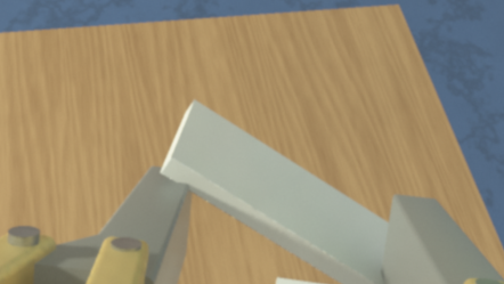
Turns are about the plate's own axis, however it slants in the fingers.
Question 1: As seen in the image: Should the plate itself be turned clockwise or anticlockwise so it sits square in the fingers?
anticlockwise

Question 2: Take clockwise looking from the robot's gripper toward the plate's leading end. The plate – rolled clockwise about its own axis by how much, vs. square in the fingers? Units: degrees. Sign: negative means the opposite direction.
+27

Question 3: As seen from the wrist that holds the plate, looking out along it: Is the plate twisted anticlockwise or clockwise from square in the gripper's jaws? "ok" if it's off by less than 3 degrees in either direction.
clockwise

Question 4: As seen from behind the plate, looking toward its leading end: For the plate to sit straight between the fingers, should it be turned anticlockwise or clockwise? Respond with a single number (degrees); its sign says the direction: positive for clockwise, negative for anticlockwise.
-27
